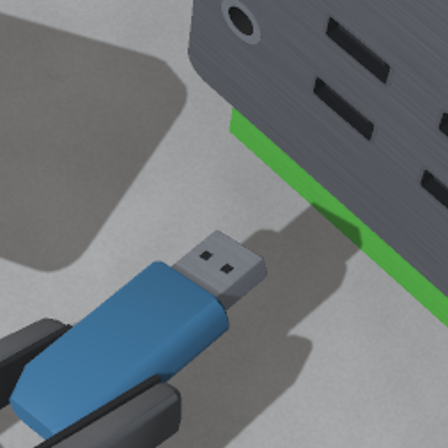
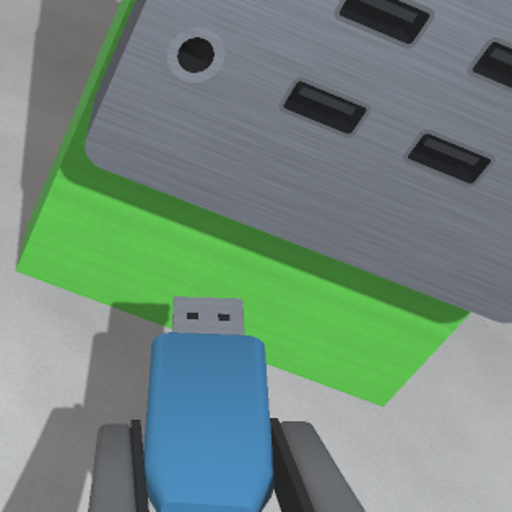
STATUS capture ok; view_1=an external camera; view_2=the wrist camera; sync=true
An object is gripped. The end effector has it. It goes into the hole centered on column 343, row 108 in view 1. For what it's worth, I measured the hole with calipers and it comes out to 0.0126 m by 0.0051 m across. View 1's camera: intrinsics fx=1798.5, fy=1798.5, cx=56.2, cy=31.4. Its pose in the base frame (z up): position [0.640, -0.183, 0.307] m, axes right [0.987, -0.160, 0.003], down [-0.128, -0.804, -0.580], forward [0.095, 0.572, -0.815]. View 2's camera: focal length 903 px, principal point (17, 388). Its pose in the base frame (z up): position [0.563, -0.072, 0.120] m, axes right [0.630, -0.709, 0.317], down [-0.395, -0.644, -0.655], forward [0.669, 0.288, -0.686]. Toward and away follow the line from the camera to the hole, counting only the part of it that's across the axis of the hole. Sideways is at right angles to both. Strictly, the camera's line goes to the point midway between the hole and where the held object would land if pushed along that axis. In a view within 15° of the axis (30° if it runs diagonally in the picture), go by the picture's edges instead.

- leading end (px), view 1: (242, 251)
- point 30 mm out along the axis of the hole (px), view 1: (209, 217)
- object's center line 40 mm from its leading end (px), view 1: (70, 394)
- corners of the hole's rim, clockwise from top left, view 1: (316, 75), (374, 124), (370, 142), (312, 92)
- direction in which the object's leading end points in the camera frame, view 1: [0.75, -0.54, 0.39]
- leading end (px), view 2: (207, 306)
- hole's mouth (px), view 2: (324, 108)
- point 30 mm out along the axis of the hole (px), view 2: (344, 205)
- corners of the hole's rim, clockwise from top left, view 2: (298, 79), (368, 108), (350, 135), (281, 107)
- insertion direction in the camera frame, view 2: [0.15, -0.68, 0.72]
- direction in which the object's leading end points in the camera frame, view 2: [0.15, -0.68, 0.72]
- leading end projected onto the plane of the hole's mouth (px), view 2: (207, 258)
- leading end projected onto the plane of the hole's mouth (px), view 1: (302, 202)

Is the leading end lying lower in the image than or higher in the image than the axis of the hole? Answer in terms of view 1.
lower

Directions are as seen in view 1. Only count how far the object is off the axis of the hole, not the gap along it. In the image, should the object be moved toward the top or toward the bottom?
Top

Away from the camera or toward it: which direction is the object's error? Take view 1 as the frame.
Away from the camera.

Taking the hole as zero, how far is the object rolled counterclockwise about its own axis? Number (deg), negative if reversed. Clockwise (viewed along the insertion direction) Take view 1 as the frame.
23
